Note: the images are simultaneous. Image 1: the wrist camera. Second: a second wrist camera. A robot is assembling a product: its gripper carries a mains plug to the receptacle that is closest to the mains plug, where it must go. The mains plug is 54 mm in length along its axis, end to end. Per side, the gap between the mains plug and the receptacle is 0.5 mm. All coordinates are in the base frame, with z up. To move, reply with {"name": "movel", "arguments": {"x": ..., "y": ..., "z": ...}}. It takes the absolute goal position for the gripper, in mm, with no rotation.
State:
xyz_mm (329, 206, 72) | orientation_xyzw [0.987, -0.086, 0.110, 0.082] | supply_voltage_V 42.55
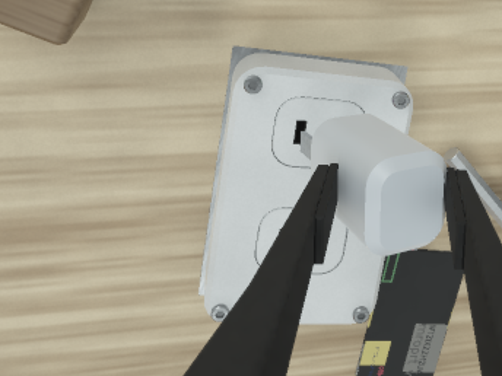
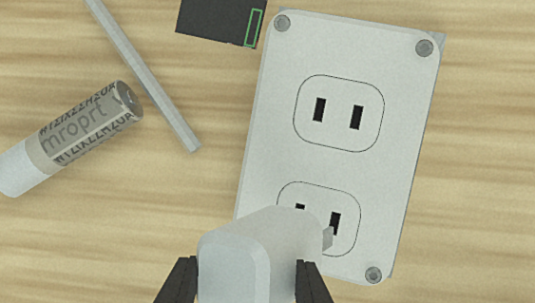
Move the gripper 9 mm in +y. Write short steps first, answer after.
Now at (329, 206, 72)
Move by (0, 9, 0)
x: 329 + 0 = 329
y: 206 + 9 = 215
z: 72 + 0 = 72
Answer: {"name": "movel", "arguments": {"x": 329, "y": 215, "z": 72}}

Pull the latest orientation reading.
[0.987, -0.086, 0.110, 0.082]
